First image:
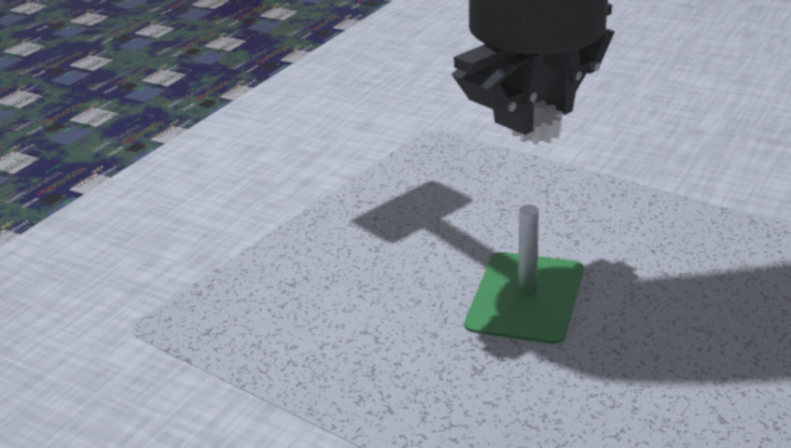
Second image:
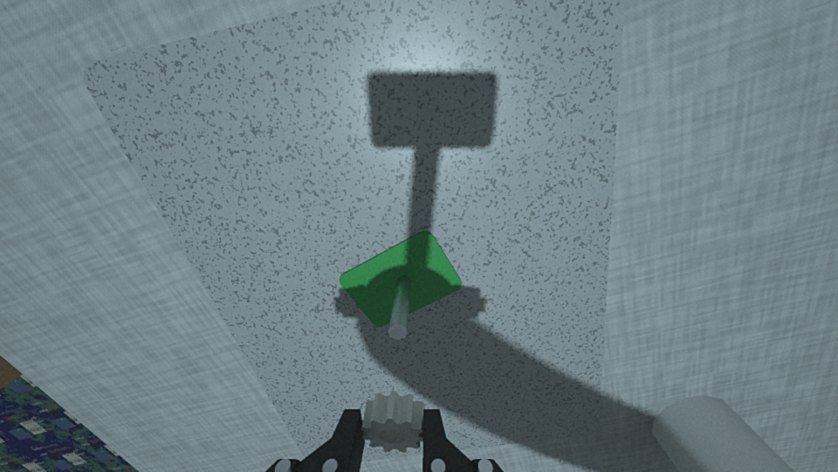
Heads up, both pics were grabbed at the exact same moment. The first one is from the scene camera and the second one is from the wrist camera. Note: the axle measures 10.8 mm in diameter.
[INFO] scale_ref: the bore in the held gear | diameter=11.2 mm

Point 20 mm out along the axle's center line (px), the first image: [529, 176]
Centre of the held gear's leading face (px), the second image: [396, 409]
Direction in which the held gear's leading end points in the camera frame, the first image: [0.00, 0.79, 0.61]
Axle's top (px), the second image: [397, 333]
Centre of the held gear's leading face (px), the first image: [535, 130]
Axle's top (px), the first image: [529, 208]
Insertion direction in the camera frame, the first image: [0.05, 0.86, 0.52]

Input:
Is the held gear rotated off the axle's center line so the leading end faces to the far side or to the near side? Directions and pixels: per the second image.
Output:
Near side

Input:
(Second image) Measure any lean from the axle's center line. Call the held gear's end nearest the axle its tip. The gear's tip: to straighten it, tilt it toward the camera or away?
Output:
Away, by 7°.
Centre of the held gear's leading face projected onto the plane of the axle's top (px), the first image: [533, 206]
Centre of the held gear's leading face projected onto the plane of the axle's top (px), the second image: [403, 333]
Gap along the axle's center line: 45.7 mm
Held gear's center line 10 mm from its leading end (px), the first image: [536, 114]

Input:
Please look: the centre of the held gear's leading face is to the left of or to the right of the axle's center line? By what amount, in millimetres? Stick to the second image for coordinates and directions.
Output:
3.6 mm right
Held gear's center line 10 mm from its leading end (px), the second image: [393, 434]
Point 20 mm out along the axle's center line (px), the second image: [394, 360]
